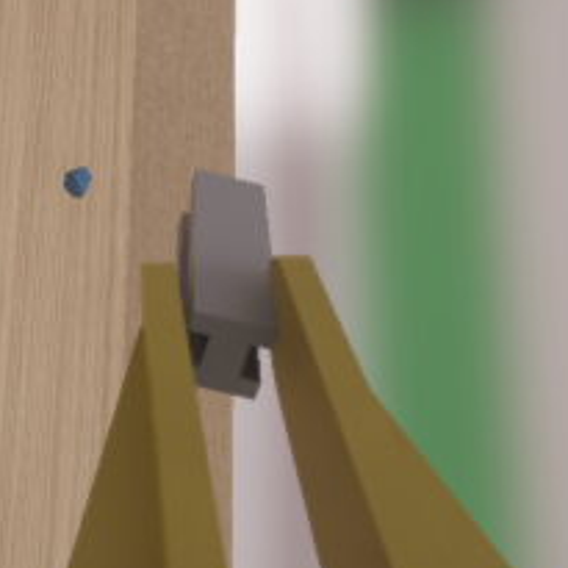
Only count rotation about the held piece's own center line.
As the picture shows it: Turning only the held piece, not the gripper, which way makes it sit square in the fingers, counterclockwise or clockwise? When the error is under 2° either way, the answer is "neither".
Counterclockwise
